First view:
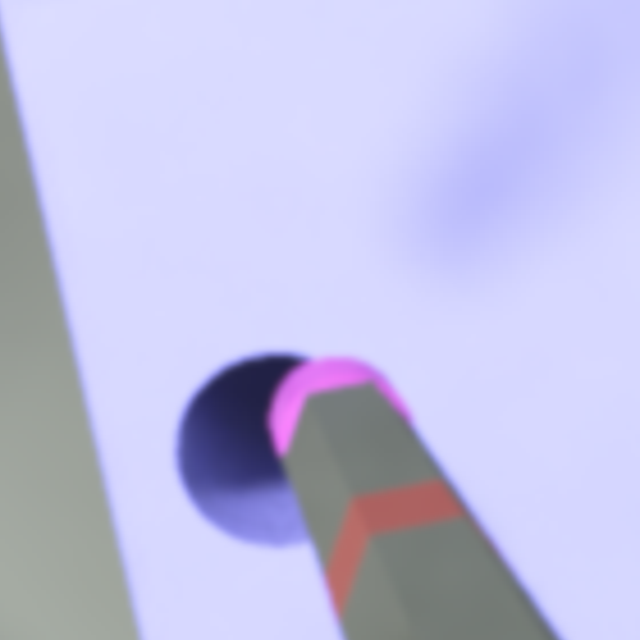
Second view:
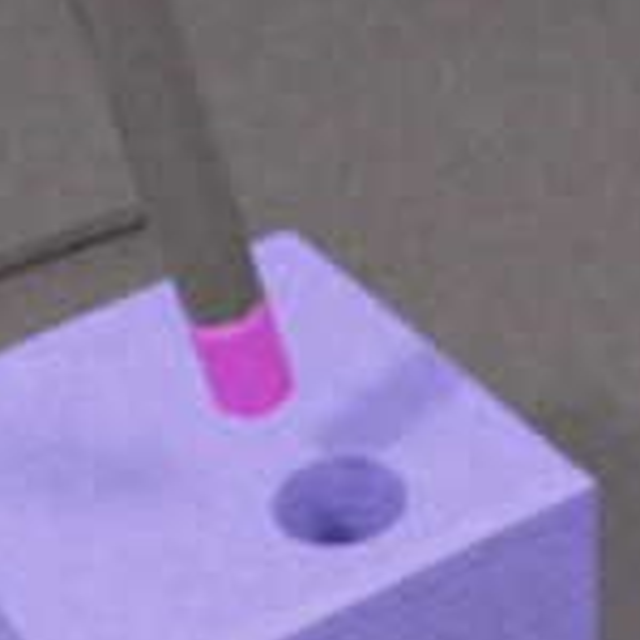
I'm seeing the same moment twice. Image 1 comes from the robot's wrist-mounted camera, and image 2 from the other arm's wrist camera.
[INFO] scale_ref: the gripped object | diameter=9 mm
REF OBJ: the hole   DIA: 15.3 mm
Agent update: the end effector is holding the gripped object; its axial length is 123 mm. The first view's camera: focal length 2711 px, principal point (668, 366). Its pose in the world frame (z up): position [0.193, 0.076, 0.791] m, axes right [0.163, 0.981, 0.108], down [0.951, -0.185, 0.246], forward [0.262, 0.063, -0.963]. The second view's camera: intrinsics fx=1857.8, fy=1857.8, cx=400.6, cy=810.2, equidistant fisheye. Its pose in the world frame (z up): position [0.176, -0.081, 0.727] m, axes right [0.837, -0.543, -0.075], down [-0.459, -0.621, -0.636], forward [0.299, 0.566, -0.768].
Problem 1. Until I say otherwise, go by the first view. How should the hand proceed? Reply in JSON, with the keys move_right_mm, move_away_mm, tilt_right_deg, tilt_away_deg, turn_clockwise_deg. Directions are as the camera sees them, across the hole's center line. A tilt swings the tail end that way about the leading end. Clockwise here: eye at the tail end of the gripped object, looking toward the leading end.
{"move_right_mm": -4.0, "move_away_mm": 6.6, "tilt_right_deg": -4, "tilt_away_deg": 8, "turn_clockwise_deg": 0}
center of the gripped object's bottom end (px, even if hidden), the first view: (336, 417)
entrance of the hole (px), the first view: (278, 450)
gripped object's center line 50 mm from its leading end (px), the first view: (404, 550)
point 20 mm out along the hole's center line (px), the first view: (268, 532)
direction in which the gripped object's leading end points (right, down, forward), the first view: [-0.19, -0.12, 0.97]
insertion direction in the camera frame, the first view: [-0.11, -0.25, 0.96]
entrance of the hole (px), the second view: (339, 500)
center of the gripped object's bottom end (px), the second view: (256, 398)
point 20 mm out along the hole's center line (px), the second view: (320, 355)
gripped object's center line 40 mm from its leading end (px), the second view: (144, 72)
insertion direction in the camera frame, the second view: [0.07, 0.64, 0.77]
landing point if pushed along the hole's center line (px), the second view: (272, 494)
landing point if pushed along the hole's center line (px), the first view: (338, 369)
